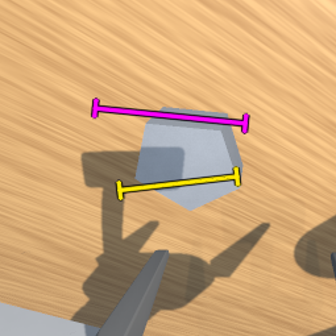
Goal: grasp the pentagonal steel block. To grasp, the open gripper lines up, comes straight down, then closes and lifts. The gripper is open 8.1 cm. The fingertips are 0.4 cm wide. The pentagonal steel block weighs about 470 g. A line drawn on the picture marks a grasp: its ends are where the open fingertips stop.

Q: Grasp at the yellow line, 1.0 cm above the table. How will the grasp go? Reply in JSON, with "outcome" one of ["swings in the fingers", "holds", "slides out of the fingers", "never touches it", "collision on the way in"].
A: {"outcome": "collision on the way in"}
